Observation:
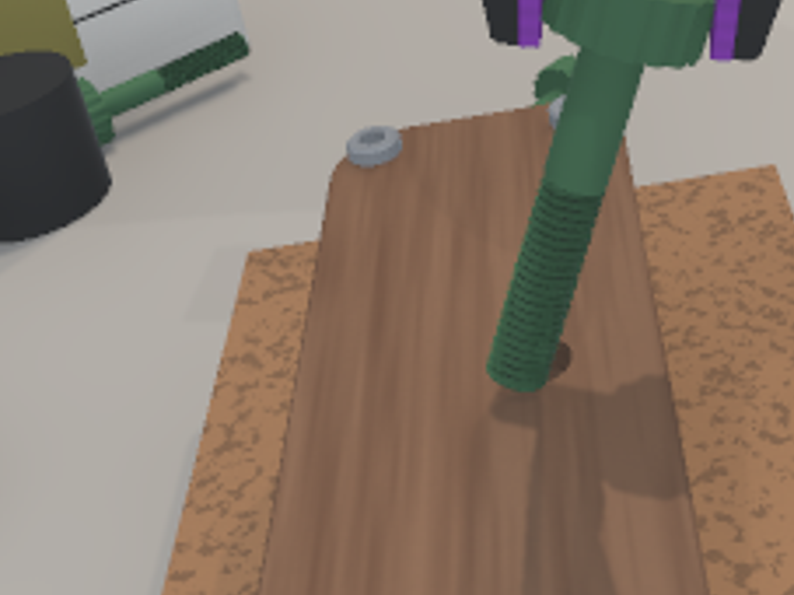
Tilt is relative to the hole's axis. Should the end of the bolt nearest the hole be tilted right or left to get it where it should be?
right
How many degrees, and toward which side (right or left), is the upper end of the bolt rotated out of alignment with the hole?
25° to the right
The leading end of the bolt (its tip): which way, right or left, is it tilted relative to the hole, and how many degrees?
Left, 25°
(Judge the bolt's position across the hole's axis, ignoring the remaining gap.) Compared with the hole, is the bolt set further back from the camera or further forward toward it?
Further forward
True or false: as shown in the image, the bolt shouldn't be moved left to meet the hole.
True
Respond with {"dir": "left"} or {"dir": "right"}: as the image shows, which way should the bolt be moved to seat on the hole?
{"dir": "right"}
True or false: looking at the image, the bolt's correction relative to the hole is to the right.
True
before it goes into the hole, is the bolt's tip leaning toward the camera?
yes
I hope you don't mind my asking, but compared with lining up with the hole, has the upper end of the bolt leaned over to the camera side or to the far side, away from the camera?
Far side
